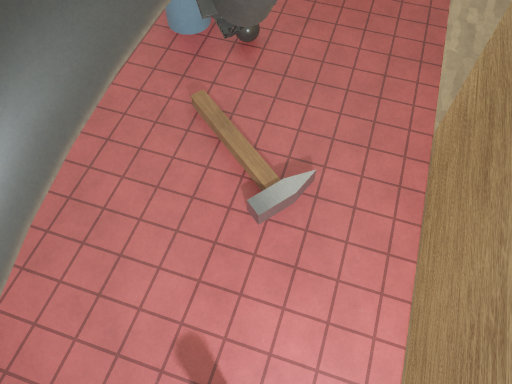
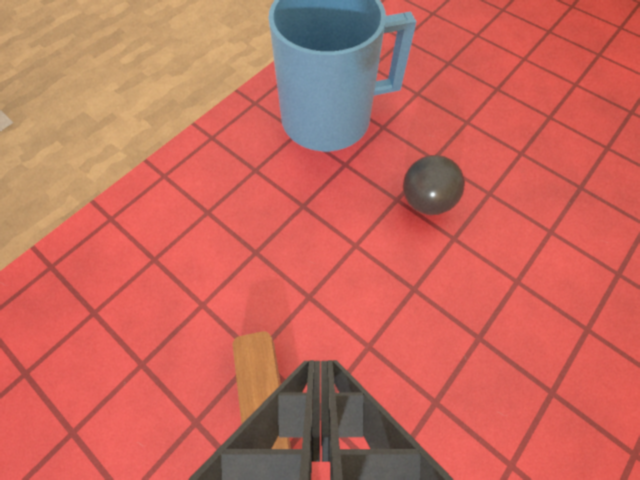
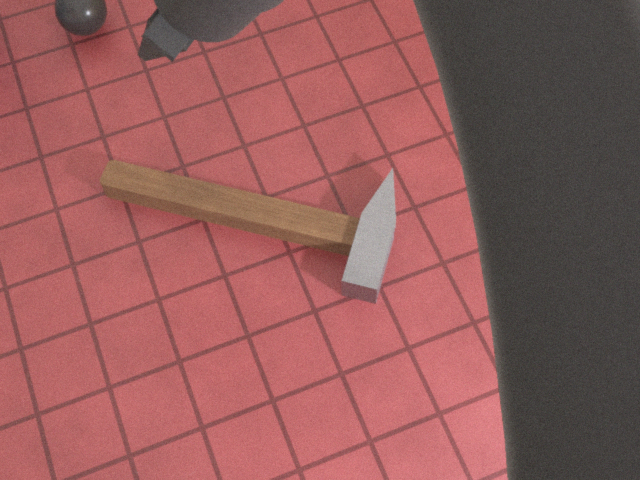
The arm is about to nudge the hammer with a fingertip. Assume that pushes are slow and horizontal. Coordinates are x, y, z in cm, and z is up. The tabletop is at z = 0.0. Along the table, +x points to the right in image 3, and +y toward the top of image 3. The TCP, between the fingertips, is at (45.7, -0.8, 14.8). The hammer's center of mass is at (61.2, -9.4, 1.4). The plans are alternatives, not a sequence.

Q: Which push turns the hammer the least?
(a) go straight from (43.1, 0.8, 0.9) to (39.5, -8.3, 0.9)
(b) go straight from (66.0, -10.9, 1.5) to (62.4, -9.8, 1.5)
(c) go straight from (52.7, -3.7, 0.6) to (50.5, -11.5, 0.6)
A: (b)

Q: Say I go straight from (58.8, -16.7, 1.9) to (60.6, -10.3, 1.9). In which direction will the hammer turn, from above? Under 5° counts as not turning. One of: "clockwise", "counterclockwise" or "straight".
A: straight

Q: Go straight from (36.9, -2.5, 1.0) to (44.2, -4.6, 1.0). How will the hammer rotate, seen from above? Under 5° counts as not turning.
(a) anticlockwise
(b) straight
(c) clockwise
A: b
